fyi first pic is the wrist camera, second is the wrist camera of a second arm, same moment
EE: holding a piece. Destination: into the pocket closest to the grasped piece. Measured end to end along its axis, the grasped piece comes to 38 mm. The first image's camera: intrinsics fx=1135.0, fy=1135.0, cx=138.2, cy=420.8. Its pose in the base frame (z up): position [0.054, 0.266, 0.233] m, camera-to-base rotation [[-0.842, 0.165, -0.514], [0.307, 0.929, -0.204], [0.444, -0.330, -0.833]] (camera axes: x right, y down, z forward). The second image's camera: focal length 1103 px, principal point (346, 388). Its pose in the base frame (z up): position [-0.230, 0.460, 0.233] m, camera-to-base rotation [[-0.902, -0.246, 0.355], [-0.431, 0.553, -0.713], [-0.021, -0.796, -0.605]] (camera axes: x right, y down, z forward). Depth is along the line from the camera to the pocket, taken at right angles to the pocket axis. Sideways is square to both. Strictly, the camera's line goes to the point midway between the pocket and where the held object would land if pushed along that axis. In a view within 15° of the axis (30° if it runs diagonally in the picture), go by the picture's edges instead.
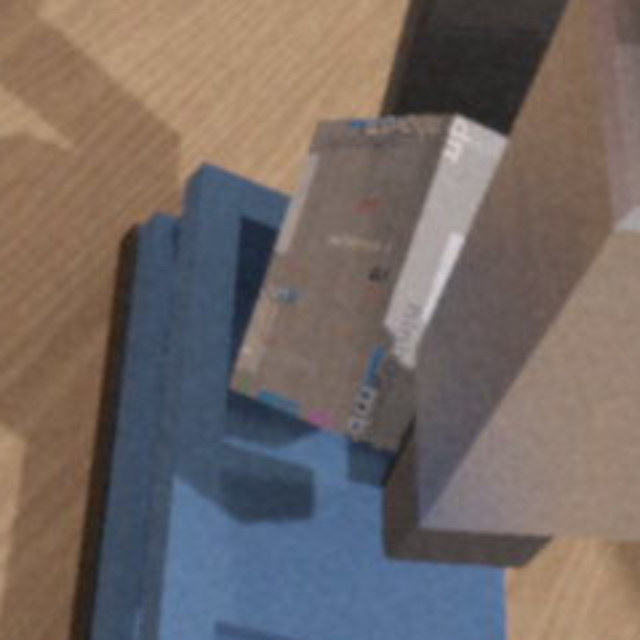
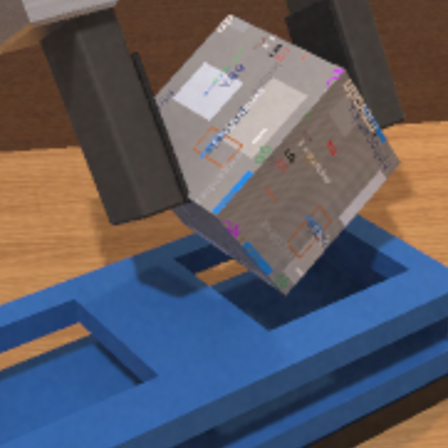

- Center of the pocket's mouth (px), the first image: (339, 360)
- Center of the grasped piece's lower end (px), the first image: (381, 295)
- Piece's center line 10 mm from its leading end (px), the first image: (414, 302)
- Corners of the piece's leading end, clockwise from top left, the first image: (317, 120), (523, 209), (438, 450), (228, 387)
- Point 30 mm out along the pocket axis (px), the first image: (442, 294)
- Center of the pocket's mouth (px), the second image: (290, 264)
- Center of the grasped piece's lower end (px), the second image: (288, 195)
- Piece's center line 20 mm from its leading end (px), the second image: (255, 151)
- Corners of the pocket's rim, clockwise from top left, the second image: (173, 258), (308, 207), (410, 269), (268, 331)
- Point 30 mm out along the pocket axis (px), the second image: (284, 168)
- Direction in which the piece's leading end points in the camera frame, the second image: [0.40, 0.44, 0.80]
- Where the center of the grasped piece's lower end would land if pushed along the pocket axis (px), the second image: (292, 253)
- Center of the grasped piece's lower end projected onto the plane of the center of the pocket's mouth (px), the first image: (321, 336)
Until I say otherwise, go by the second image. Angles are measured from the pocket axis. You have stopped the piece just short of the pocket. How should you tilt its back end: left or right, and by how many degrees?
Right, 24°
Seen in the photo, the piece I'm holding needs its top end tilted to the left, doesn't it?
No
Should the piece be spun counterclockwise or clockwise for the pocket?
Clockwise
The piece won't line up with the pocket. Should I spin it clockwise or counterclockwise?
Spin it 2° clockwise.
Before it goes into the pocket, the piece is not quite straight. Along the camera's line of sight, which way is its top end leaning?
Toward the camera
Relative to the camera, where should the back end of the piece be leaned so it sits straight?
Away from the camera
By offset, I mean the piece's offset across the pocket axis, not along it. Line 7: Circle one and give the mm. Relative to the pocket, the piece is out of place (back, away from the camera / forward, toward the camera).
Back, away from the camera, 5.8 mm
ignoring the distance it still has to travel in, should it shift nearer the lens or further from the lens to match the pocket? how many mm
nearer the lens, 5.8 mm
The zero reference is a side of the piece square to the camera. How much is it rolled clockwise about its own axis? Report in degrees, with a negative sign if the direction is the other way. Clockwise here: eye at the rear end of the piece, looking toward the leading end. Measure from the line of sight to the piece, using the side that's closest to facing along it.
-15
